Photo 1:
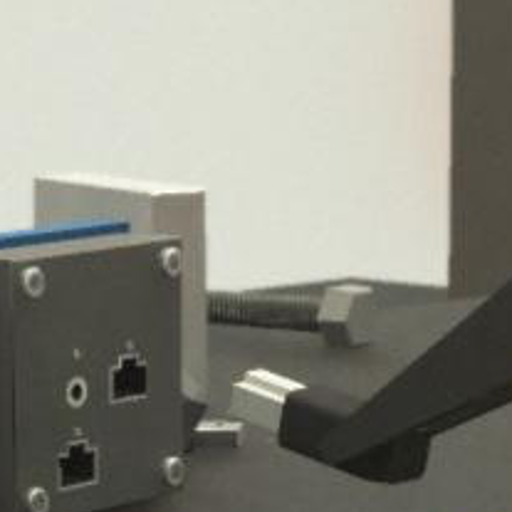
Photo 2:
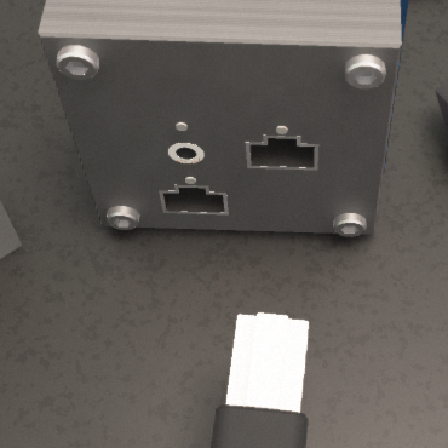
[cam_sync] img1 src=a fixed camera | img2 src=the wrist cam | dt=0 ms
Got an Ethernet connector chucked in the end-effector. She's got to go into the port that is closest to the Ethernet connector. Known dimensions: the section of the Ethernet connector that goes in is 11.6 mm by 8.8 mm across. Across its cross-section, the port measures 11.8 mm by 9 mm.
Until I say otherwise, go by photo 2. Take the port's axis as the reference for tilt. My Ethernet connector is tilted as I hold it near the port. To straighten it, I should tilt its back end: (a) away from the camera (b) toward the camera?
b
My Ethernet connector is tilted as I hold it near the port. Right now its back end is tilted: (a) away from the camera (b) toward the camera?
a
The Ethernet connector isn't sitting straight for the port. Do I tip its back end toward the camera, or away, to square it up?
Toward
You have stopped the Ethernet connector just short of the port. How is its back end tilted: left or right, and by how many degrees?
Left, 3°
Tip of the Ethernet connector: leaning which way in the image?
Right
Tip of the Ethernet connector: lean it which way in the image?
Left
